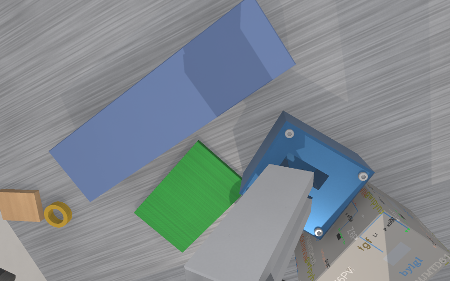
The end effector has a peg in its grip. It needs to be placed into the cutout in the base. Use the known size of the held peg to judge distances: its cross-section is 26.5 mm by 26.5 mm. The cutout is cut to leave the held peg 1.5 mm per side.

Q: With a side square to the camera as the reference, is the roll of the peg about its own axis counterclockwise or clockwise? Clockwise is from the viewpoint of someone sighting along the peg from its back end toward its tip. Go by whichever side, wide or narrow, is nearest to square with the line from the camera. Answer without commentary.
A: counterclockwise

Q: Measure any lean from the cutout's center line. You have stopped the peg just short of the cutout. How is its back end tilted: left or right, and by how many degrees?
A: Left, 22°

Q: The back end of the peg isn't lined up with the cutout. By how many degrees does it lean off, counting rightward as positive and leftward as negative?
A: -22°

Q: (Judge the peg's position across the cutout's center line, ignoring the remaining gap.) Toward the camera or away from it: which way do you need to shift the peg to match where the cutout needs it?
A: Away

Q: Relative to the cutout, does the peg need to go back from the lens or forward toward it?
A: Back from the lens, 3.1 mm.

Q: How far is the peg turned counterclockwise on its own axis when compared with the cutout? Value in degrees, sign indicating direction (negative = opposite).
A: 30

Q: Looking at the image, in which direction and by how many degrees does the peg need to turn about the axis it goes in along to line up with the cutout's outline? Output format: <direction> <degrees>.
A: clockwise 30

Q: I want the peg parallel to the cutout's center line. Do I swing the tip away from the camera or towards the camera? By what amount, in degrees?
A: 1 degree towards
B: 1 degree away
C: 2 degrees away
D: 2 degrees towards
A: C

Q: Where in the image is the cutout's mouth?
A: [295, 182]

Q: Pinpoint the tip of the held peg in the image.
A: [290, 187]

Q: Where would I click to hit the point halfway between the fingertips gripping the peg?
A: [232, 268]

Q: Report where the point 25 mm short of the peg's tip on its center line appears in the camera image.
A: [276, 209]

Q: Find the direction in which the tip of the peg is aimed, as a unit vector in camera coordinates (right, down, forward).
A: [0.47, -0.35, 0.81]

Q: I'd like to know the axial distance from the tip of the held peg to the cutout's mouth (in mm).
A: 12.0

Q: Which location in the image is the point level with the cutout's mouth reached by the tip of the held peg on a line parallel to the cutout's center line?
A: [288, 179]
